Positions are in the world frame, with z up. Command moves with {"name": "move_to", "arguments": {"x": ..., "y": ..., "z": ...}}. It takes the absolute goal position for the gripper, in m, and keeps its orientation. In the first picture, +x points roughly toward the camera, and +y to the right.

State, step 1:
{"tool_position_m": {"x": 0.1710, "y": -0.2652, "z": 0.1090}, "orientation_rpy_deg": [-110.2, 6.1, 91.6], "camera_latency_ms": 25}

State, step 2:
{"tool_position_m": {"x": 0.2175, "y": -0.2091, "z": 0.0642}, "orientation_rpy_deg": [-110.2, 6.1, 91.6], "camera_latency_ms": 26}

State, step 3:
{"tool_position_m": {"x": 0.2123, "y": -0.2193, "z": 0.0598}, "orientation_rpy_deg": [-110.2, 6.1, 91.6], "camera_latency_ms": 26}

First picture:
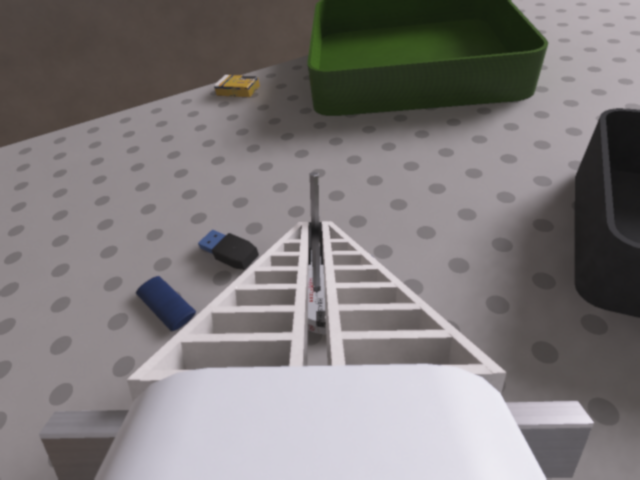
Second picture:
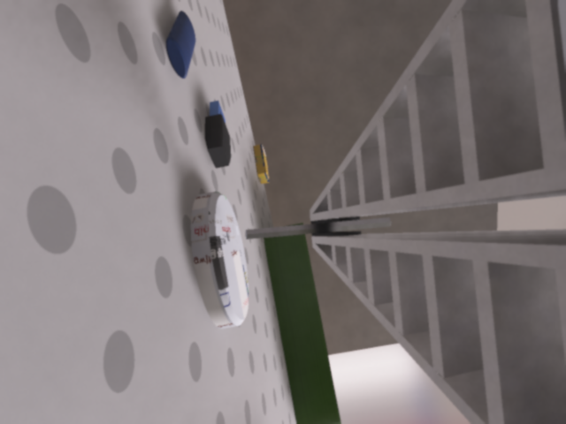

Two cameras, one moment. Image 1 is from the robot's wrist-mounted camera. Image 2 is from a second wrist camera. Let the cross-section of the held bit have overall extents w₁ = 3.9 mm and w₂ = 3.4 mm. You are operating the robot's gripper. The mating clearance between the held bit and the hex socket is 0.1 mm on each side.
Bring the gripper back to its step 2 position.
{"name": "move_to", "arguments": {"x": 0.2175, "y": -0.2091, "z": 0.0642}}
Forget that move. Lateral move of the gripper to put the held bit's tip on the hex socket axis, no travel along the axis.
{"name": "move_to", "arguments": {"x": 0.2094, "y": -0.2202, "z": 0.0598}}
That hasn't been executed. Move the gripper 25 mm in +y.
{"name": "move_to", "arguments": {"x": 0.2123, "y": -0.1943, "z": 0.0598}}
